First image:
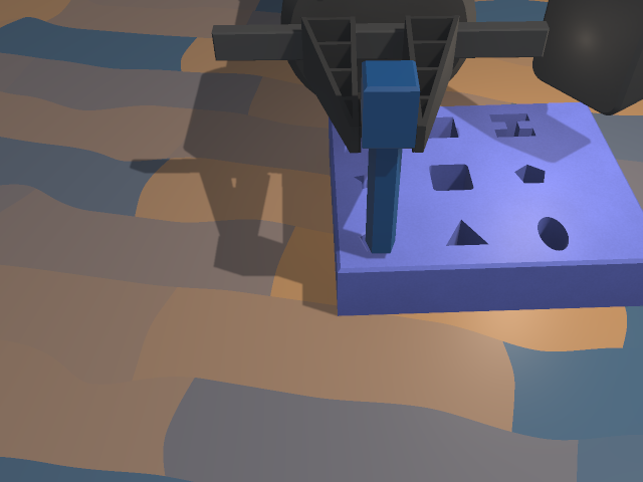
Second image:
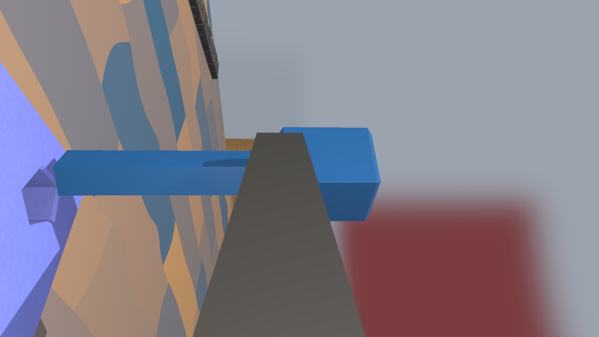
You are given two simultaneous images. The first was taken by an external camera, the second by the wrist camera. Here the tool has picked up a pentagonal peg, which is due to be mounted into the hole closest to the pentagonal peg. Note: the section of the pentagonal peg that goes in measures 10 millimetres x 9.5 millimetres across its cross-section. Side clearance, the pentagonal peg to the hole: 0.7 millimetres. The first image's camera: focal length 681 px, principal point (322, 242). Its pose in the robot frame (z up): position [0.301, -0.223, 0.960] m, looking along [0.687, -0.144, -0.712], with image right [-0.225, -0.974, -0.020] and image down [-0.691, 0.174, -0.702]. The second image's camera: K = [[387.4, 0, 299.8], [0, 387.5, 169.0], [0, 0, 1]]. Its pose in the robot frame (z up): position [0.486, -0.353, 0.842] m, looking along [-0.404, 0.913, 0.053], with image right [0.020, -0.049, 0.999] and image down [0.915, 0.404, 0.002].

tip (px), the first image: (380, 244)
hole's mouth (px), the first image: (377, 239)
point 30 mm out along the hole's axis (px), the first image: (381, 171)
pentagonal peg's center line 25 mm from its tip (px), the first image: (383, 187)
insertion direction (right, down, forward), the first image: [0.02, 0.70, 0.71]
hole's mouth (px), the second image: (43, 198)
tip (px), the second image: (66, 174)
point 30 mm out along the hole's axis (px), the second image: (191, 197)
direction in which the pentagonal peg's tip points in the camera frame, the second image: [-1.00, 0.00, -0.05]
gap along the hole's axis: 3.1 mm
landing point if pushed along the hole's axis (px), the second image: (51, 174)
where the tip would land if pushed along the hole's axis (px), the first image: (380, 250)

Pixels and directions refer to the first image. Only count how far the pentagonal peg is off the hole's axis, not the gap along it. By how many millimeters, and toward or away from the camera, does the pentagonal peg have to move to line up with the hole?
5.4 mm away from the camera.

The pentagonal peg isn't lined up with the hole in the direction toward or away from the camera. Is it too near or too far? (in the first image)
Too near

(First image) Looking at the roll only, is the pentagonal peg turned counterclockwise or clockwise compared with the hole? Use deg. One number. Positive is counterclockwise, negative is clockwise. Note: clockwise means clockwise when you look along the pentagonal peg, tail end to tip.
-2

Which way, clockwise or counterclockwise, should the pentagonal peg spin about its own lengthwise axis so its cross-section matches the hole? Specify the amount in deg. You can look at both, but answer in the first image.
2° counterclockwise

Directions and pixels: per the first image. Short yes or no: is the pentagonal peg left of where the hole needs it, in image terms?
No

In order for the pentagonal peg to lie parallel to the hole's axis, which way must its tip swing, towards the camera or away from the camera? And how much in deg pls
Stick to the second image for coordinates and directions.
0°
